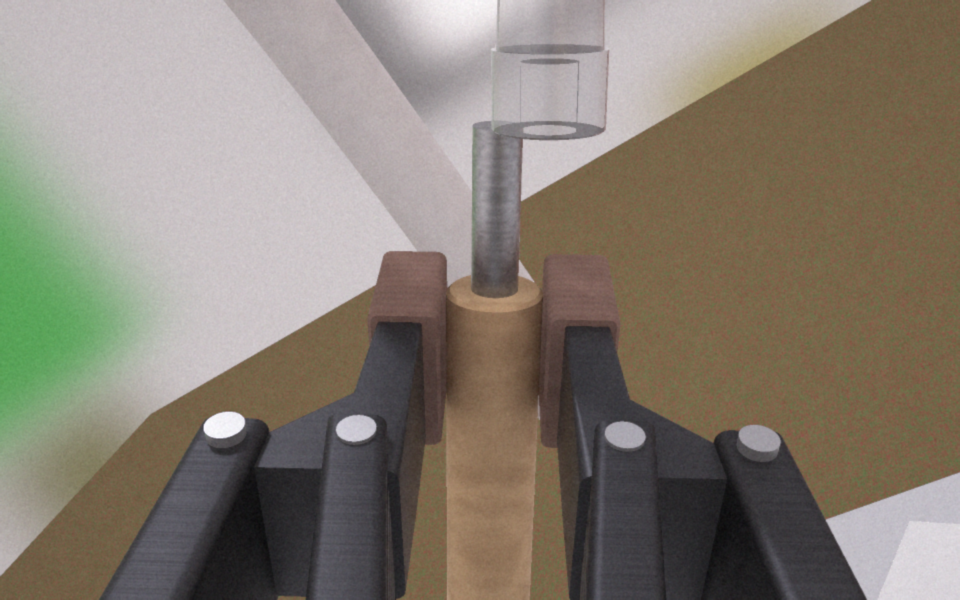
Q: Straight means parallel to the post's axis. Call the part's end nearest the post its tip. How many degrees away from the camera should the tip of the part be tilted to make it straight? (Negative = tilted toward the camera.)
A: 2°

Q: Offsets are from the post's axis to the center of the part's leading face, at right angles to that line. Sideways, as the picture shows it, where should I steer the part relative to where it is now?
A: Further left

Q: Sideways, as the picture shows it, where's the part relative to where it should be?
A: Too far right

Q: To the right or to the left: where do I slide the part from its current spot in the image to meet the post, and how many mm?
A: To the left, 7.3 mm

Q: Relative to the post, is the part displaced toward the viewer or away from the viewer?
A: Toward the viewer

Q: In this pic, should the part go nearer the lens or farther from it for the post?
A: Farther
